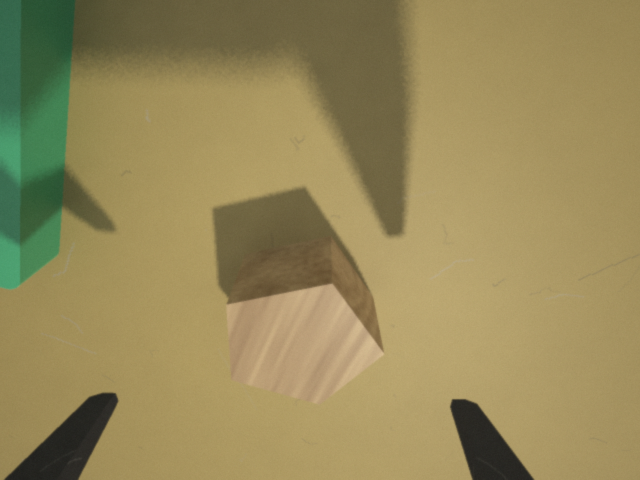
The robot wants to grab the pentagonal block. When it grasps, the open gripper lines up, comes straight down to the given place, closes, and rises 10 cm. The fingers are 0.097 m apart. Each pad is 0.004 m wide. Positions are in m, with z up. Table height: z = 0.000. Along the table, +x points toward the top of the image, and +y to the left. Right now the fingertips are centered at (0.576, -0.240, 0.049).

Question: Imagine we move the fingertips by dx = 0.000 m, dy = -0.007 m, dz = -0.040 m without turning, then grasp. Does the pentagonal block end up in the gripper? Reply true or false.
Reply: true
